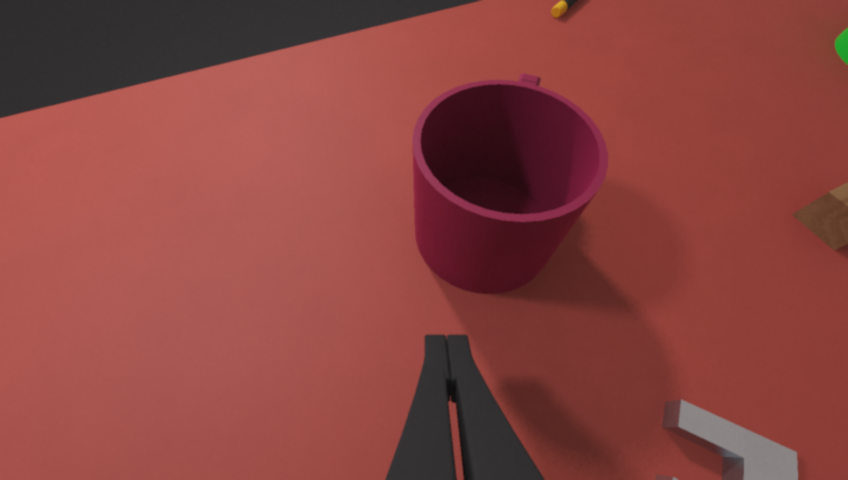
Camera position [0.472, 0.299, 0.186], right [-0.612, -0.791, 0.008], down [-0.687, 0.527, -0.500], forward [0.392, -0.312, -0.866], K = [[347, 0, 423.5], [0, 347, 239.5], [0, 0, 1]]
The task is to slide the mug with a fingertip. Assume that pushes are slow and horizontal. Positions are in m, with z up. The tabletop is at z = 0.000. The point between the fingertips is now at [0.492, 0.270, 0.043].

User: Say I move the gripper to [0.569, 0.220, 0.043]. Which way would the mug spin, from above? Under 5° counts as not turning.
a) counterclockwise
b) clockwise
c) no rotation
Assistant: b
